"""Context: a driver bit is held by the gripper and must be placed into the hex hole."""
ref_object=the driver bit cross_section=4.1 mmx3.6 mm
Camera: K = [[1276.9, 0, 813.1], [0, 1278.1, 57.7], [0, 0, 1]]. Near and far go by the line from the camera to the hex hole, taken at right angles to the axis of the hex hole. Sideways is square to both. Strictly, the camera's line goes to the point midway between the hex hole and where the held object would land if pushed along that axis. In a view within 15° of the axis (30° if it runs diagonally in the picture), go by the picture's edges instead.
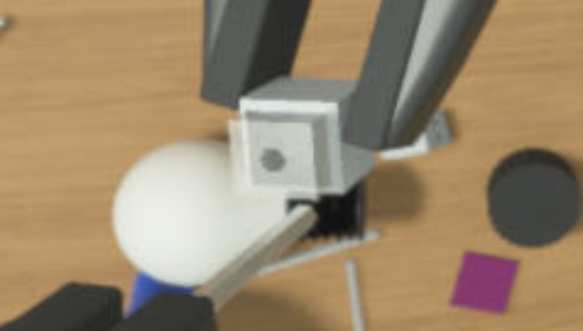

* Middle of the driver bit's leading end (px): [305, 215]
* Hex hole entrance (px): [272, 160]
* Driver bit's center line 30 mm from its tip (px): [217, 290]
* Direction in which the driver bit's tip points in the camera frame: [0.03, -0.24, 0.97]
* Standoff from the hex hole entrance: 5.3 mm
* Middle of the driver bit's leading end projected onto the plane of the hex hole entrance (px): [318, 204]
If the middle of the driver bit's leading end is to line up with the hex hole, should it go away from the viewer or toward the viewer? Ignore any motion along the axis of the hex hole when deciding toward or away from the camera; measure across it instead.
Away
